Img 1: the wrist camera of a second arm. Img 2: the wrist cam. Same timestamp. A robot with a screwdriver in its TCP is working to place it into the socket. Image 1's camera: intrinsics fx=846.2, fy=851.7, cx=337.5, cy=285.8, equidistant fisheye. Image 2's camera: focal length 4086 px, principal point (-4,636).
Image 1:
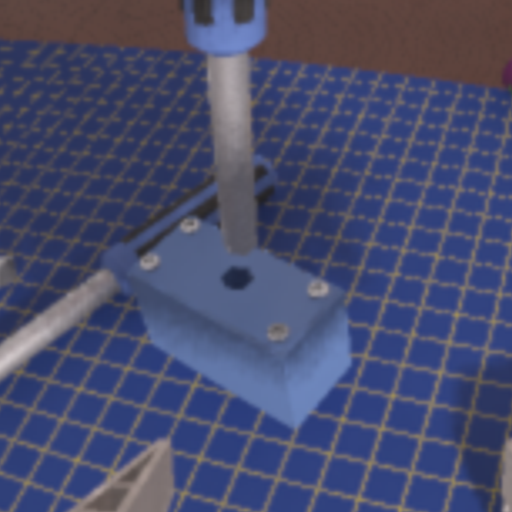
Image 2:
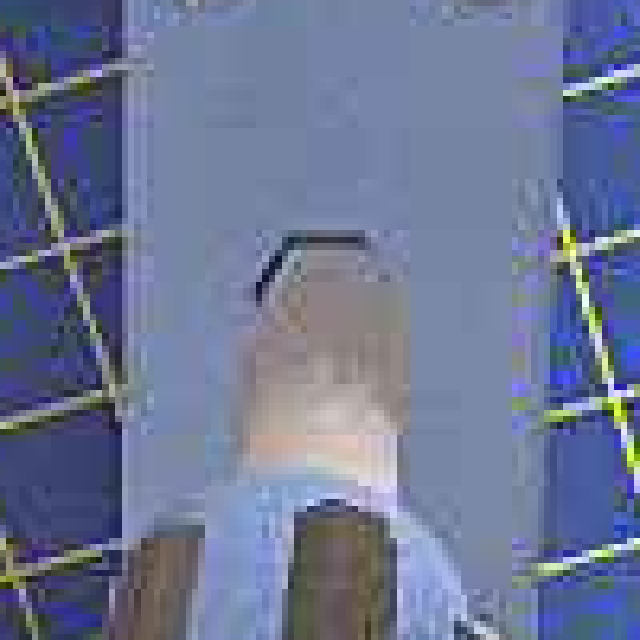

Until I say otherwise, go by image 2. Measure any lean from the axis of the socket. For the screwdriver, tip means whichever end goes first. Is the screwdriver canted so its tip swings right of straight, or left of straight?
Right
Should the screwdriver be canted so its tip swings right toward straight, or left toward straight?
Left
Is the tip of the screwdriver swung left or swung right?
It's swung right.
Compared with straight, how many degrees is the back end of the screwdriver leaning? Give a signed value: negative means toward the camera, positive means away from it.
-4°
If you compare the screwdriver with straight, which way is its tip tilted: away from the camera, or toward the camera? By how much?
Away from the camera, 4 degrees
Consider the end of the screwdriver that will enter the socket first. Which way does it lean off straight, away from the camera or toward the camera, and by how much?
Away from the camera, 4°
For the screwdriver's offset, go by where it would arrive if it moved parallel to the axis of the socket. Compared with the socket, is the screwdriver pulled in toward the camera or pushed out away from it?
Pulled in
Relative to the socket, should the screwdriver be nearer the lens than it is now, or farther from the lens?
Farther
